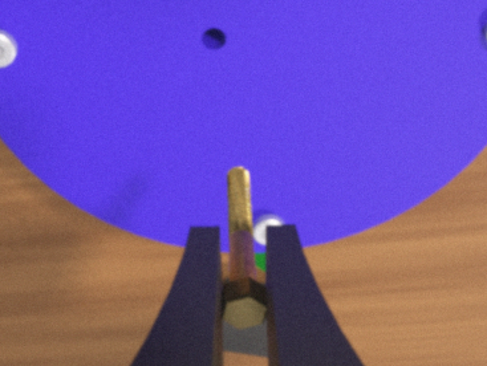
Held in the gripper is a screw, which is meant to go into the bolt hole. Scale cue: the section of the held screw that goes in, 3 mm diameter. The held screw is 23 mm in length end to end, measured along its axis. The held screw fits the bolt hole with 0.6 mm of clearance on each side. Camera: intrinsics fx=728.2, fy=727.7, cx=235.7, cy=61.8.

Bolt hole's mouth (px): (214, 39)
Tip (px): (237, 175)
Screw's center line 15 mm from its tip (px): (241, 258)
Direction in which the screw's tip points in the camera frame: [-0.03, -0.49, 0.87]
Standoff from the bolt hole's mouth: 35.3 mm
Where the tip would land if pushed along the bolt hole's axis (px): (234, 44)
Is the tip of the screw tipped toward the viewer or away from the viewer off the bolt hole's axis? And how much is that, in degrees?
Away, 0.7 degrees
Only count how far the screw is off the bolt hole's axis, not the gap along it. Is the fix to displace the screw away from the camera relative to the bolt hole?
No
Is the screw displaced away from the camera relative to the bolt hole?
Yes
